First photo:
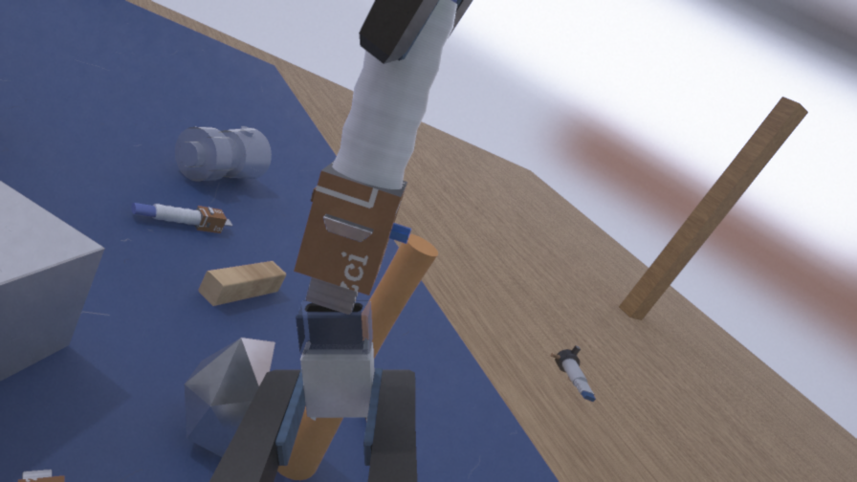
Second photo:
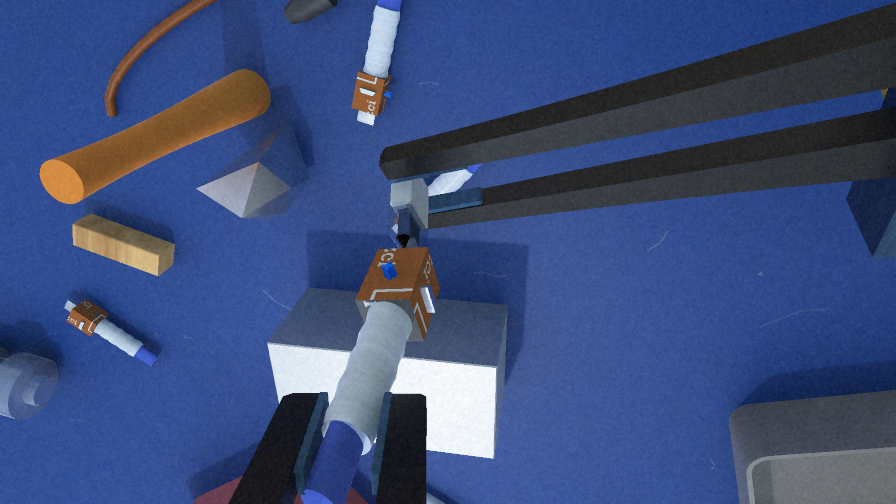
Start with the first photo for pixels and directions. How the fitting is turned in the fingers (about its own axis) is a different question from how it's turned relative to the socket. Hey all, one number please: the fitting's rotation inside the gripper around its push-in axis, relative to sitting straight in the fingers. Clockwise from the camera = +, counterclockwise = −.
-13°
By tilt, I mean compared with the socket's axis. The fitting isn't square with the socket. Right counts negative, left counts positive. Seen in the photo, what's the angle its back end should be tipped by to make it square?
19°
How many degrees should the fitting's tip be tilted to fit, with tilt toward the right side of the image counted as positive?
19°
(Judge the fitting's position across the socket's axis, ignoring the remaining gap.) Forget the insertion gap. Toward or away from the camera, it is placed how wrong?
Too much toward the camera
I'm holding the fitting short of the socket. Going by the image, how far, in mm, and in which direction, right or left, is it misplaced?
1 mm, left
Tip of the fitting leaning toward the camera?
Yes
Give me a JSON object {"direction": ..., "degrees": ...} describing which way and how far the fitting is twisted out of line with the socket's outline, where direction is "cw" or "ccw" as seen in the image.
{"direction": "cw", "degrees": 4}
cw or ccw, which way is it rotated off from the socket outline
cw
